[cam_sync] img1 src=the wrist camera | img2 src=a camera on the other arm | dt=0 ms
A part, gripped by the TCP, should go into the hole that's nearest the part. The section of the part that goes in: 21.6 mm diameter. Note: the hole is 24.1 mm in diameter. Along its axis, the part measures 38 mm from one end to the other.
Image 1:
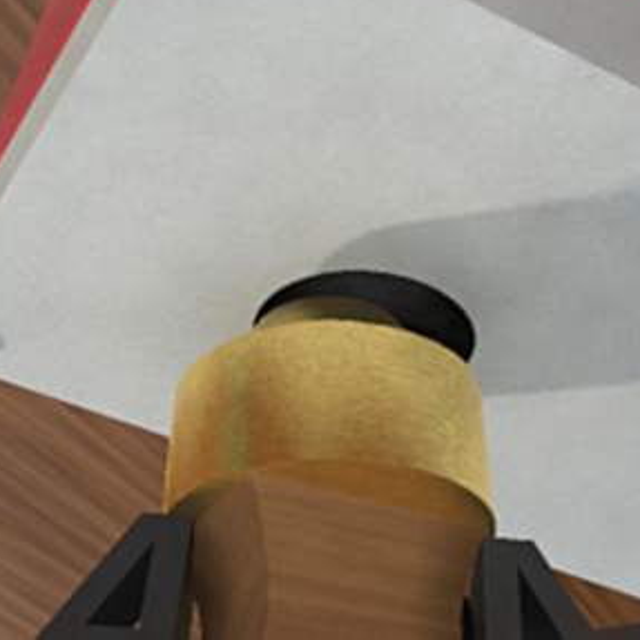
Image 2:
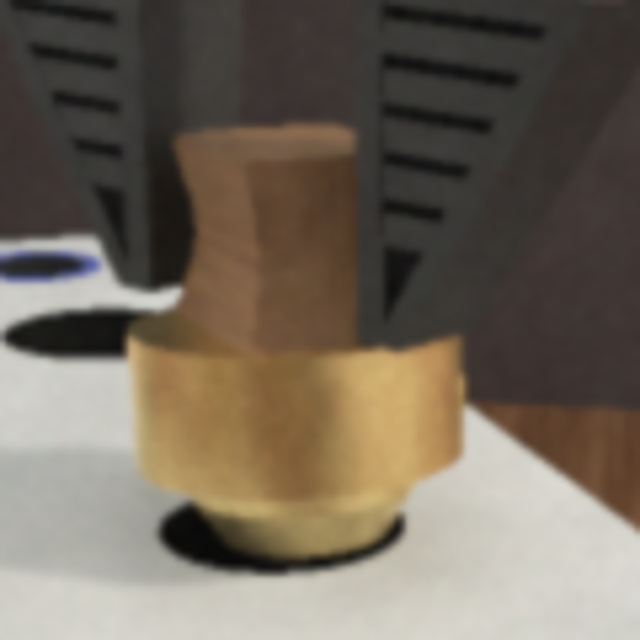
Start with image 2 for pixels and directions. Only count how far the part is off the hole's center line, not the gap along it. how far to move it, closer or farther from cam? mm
farther, 3.3 mm
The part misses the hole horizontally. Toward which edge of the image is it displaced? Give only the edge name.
right
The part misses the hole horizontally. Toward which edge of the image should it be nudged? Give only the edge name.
left
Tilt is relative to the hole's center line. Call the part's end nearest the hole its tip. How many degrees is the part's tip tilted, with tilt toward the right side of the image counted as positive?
2°
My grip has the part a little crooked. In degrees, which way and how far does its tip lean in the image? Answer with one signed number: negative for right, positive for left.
-2°
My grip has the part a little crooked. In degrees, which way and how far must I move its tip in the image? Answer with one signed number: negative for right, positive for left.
2°
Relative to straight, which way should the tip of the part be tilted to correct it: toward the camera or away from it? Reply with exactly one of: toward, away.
away
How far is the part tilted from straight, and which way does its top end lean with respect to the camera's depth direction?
5 degrees, top end away from the camera
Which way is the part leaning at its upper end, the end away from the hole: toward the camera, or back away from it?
Back away from it
